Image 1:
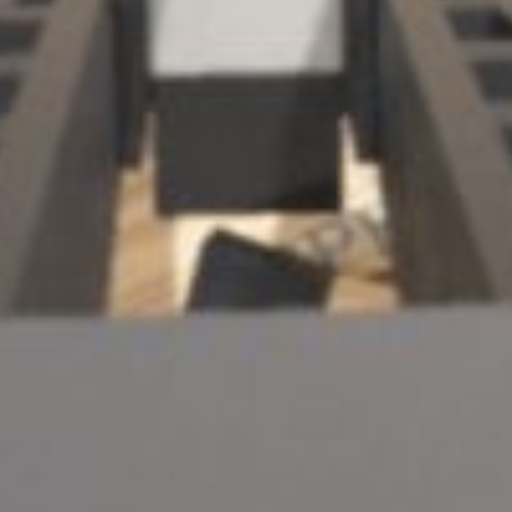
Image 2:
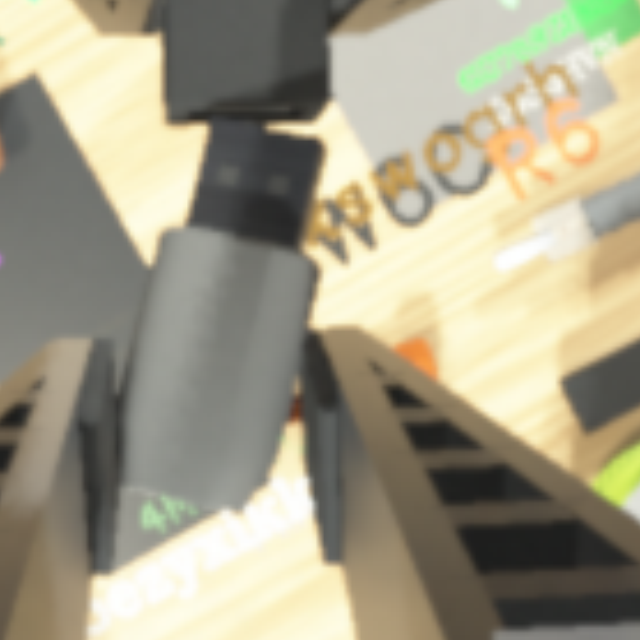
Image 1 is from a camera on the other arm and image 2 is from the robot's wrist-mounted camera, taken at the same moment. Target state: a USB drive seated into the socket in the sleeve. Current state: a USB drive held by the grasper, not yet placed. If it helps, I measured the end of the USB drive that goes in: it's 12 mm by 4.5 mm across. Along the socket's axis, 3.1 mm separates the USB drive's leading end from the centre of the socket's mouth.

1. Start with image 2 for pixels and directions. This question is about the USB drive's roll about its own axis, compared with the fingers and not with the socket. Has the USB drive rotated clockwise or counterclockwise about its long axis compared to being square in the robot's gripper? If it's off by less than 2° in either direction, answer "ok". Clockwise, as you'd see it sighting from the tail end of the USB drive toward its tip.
Counterclockwise
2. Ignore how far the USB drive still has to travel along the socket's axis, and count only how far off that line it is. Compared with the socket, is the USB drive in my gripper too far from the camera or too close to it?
It's too close to the camera.
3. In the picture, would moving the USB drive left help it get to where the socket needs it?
Yes
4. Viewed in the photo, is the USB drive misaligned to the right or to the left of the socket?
Right
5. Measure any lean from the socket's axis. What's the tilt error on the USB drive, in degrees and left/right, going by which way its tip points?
16.1° right
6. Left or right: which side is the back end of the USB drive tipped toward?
Left
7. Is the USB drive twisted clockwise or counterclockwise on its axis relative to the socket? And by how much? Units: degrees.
Counterclockwise, 17.9°
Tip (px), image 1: x=270, y=253
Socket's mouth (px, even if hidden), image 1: x=249, y=198
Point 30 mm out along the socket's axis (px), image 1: x=258, y=492
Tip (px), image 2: x=270, y=132
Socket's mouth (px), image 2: x=246, y=115
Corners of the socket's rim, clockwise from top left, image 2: x=189, y=110, x=308, y=108, x=301, y=120, x=186, y=122
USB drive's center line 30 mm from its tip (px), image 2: x=200, y=420
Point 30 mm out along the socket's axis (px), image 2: x=259, y=402
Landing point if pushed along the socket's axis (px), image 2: x=269, y=101
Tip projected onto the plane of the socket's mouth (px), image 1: x=269, y=220
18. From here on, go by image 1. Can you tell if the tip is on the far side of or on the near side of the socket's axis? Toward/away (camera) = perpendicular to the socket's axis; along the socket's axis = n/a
Near side
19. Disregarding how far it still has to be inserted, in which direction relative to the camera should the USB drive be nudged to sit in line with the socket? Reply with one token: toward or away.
away
